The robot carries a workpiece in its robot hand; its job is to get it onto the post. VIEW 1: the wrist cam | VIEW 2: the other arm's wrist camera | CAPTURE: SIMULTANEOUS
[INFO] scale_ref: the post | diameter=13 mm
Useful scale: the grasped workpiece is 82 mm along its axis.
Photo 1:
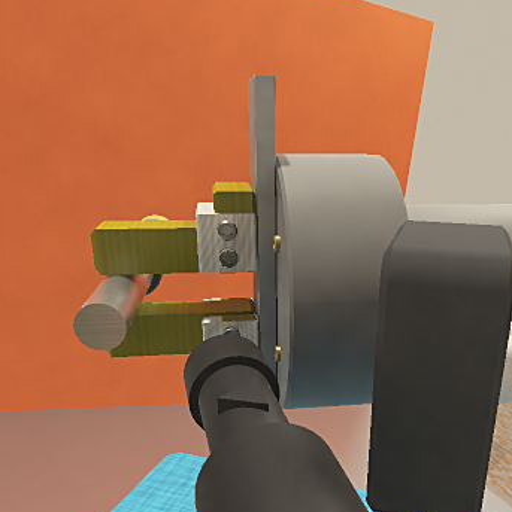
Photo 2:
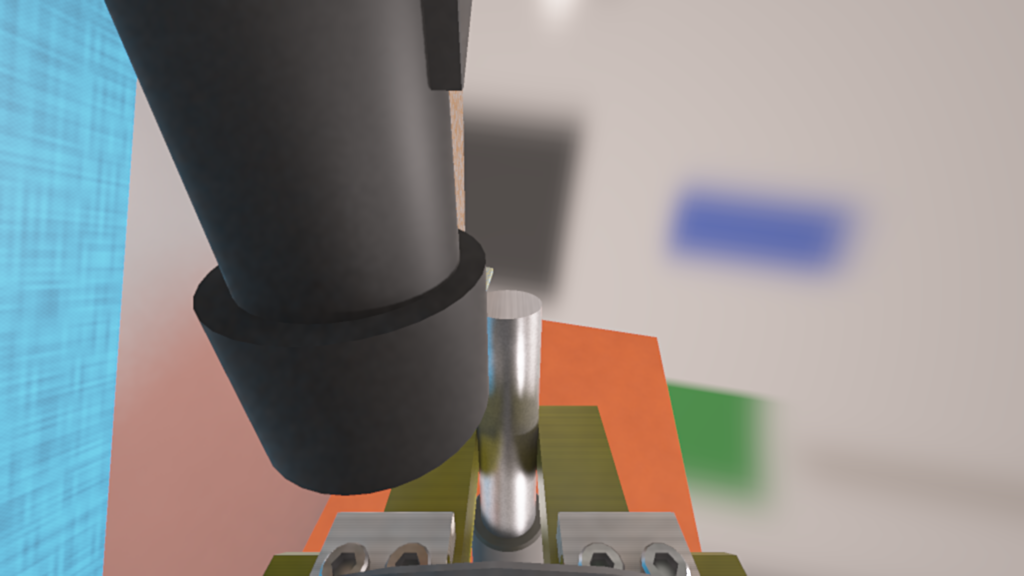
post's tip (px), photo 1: (100, 327)
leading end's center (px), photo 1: (225, 372)
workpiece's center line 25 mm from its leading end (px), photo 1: (242, 416)
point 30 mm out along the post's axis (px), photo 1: (68, 378)
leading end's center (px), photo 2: (384, 394)
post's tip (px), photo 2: (507, 303)
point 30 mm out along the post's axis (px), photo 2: (506, 127)
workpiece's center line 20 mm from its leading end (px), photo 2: (343, 210)
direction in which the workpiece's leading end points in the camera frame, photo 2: [-0.01, 0.86, 0.51]
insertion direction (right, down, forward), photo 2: [0.00, 0.93, 0.37]
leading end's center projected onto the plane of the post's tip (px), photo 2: (388, 421)
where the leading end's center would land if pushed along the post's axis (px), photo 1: (225, 367)

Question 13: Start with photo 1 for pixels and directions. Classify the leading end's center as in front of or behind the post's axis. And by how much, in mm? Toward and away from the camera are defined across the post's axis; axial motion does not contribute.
1.7 mm behind

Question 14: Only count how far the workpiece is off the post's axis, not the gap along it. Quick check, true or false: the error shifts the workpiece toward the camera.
False

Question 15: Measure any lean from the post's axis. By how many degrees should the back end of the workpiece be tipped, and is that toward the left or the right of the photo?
8.3°, toward the left.

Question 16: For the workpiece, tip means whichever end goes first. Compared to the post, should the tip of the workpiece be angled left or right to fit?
Right.

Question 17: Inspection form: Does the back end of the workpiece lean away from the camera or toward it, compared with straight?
The back end leans 3.7° toward the camera.

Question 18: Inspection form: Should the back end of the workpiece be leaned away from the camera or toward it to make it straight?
The back end should be leaned 3.7° away from the camera.

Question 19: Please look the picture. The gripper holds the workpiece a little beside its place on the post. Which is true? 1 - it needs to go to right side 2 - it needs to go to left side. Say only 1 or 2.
2

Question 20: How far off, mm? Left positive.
-33.6 mm
